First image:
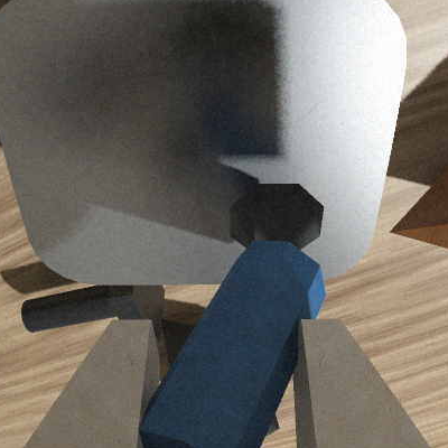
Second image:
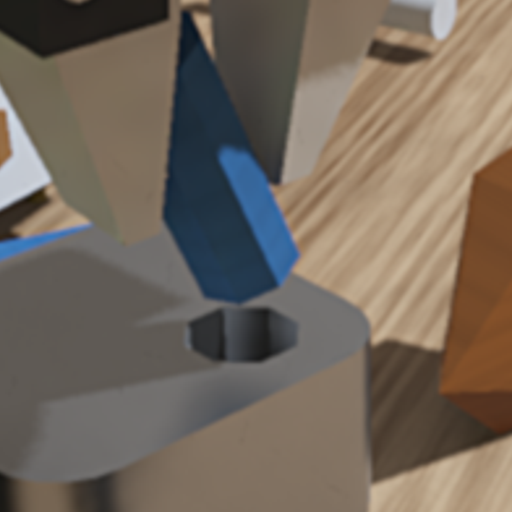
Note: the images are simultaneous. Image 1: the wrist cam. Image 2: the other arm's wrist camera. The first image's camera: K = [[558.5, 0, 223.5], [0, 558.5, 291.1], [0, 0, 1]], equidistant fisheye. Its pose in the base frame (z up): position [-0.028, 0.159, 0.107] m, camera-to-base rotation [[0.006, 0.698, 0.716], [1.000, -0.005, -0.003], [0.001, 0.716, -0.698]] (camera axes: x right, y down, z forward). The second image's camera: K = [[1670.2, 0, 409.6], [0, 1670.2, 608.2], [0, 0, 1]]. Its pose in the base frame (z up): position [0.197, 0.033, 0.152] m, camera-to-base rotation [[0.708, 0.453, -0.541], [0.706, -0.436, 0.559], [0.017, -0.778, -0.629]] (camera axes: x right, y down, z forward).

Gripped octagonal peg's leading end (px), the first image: [280, 277]
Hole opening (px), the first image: [276, 221]
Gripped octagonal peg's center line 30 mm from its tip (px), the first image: [202, 426]
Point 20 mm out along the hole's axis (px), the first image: [285, 305]
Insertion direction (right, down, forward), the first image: [0.00, -0.72, 0.70]
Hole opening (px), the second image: [241, 333]
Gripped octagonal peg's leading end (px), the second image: [247, 263]
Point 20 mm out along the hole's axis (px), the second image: [235, 204]
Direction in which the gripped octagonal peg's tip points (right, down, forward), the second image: [0.27, 0.55, 0.79]
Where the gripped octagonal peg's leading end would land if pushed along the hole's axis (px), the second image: [250, 339]
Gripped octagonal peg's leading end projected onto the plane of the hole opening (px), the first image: [275, 230]

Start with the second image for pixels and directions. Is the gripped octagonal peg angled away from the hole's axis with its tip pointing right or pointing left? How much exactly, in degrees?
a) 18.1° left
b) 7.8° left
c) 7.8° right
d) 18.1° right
d

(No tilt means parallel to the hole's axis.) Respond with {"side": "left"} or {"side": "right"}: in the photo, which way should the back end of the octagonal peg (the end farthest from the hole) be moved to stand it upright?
{"side": "right"}

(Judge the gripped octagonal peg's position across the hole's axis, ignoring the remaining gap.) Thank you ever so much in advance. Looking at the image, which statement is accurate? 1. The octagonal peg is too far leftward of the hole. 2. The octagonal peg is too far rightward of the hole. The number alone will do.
2

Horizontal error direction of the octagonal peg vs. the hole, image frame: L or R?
R

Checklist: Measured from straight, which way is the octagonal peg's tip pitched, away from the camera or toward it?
The tip is pitched 14.8° away from the camera.

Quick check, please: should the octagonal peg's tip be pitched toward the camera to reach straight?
Yes

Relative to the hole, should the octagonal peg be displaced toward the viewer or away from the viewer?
Away from the viewer

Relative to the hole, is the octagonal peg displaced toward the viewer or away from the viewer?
Toward the viewer

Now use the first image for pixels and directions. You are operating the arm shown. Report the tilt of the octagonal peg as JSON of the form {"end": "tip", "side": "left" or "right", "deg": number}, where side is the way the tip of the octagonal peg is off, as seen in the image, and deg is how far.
{"end": "tip", "side": "right", "deg": 22.9}

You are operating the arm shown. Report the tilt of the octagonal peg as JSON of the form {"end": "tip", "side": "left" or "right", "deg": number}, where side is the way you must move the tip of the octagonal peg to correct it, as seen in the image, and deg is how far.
{"end": "tip", "side": "left", "deg": 22.9}
